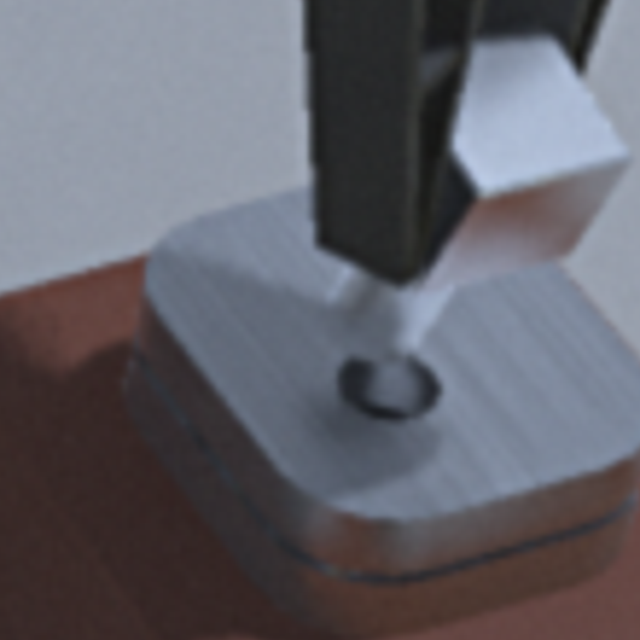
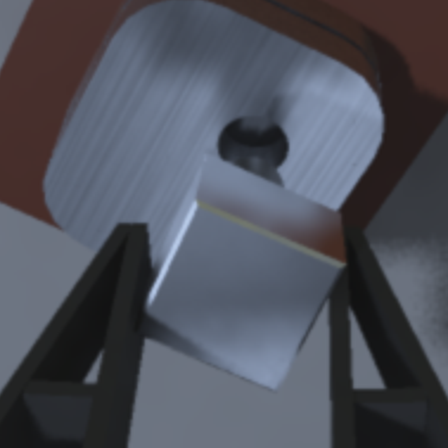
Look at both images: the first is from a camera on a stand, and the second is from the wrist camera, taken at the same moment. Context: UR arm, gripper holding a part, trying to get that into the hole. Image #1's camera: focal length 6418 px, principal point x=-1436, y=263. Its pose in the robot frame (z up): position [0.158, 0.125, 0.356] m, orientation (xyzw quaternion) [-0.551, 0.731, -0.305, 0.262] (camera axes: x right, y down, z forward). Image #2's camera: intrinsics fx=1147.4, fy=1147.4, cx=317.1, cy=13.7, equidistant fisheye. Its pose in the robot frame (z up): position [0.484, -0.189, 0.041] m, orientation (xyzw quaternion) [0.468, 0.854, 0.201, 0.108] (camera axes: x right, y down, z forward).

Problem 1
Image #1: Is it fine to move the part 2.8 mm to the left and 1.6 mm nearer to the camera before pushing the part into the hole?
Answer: Not yet. That move goes the wrong way. Swing the part's rear end 14 degrees to the left and 7 degrees further from the camera, pivoting on its tip. Move the part 2.8 mm to the right and 1.6 mm nearer to the camera. Then guide it straight in.
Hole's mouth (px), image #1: x=388, y=385
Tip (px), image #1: x=371, y=323
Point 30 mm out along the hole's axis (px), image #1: x=433, y=161
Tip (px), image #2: x=249, y=190
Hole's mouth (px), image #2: x=253, y=146
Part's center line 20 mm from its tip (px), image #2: x=243, y=245
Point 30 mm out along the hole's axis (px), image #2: x=242, y=281
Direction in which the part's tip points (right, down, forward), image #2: [-0.02, -0.19, 0.98]
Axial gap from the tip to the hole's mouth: 6.3 mm
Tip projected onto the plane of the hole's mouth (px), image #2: x=251, y=165
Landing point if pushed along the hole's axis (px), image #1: x=362, y=369
